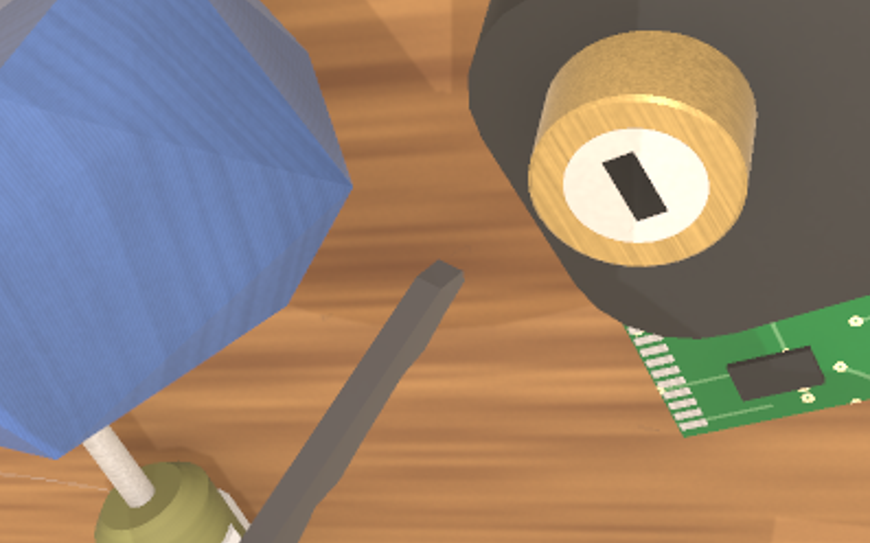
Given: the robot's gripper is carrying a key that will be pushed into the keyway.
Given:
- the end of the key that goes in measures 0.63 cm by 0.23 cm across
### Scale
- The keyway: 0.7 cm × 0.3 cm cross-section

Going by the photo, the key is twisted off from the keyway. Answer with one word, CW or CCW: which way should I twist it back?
CCW
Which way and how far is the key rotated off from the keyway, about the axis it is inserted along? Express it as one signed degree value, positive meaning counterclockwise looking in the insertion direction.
-34°
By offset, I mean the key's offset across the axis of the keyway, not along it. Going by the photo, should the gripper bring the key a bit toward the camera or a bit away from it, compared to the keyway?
A bit away from the camera, 3.1 mm.
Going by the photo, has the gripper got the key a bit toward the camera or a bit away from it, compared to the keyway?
A bit toward the camera, 3.1 mm.
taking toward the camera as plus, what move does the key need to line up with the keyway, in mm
-3.1 mm
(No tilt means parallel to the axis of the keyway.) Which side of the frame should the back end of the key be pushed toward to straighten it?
Right
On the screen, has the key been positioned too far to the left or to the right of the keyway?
It has been positioned too far to the left.
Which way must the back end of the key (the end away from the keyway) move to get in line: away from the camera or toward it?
Toward it
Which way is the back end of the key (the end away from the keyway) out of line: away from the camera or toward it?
Away from the camera
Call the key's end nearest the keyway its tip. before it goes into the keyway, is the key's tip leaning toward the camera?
yes
